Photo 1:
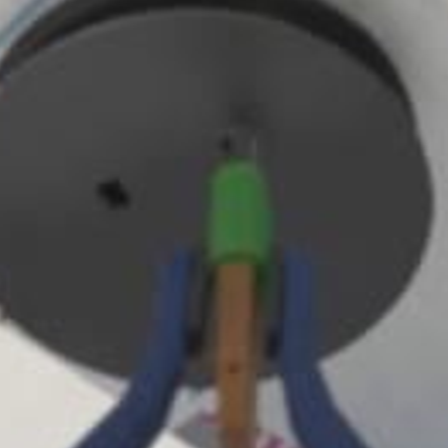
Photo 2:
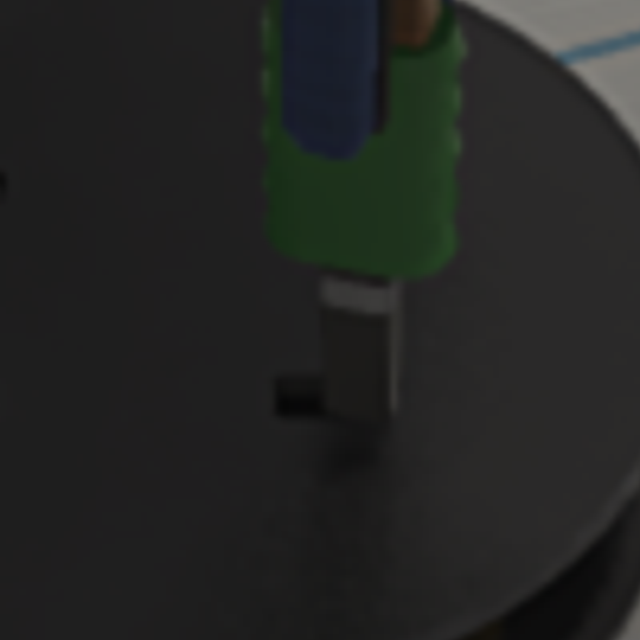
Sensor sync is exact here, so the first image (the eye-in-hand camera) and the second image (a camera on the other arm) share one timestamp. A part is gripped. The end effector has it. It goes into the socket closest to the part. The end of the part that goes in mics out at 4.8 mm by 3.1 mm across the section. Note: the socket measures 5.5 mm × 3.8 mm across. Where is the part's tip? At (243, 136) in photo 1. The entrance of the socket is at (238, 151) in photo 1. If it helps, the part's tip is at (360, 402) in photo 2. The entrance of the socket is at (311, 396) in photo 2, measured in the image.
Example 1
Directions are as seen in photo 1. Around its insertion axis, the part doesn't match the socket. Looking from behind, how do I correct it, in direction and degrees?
Counter-clockwise by 15°
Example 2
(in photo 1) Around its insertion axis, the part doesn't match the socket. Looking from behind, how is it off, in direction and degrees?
Clockwise by 15°
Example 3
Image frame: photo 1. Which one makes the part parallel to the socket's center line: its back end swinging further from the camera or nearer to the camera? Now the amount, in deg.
0°
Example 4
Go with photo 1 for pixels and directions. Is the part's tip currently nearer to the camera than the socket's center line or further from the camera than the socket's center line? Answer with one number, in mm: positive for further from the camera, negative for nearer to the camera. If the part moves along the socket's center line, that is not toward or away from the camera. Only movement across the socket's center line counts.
-4
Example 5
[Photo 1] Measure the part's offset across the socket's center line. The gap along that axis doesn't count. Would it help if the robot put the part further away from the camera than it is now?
Yes
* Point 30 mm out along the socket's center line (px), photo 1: (240, 284)
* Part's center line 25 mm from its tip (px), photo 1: (241, 245)
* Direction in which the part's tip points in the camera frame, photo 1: [-0.02, -0.54, 0.84]
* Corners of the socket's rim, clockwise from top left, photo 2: (271, 377), (350, 377), (351, 416), (271, 417)
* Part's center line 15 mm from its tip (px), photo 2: (360, 237)
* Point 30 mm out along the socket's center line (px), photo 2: (305, 60)
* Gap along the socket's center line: 2 mm
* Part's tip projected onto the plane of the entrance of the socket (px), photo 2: (360, 421)
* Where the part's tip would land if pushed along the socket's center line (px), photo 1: (243, 129)
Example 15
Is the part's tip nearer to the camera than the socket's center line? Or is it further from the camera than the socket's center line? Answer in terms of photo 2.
Nearer
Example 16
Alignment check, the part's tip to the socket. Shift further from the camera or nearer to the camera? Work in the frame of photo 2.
Further
